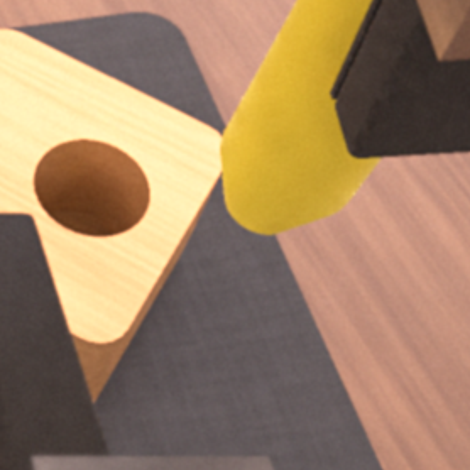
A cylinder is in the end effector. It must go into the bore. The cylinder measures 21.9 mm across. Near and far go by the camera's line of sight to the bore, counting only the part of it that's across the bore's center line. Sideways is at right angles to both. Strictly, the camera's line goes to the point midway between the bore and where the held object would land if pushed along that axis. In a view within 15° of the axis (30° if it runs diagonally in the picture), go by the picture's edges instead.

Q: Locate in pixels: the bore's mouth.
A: x=91, y=186

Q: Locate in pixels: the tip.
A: x=260, y=204

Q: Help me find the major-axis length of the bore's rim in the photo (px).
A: 120

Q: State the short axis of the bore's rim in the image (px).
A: 95

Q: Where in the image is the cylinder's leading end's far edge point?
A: x=269, y=179

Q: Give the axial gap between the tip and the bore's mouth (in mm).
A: 25.3

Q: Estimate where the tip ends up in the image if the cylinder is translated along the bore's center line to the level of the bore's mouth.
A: x=221, y=273

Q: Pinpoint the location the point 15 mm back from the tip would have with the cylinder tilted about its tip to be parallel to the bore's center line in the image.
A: x=286, y=156

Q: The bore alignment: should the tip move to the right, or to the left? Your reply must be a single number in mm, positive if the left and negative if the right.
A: 28.6

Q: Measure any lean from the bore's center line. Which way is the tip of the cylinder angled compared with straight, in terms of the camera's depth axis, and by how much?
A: Toward the camera, 2°

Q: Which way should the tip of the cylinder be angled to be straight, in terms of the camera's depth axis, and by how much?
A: Away from the camera, 2°

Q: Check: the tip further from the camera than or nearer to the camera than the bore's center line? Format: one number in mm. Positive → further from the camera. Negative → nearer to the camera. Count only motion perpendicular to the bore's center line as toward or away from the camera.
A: -6.5

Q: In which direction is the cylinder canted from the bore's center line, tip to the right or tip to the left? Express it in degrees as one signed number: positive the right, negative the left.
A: -2

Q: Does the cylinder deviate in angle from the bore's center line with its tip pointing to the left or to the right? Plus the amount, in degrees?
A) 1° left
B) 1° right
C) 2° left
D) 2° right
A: C
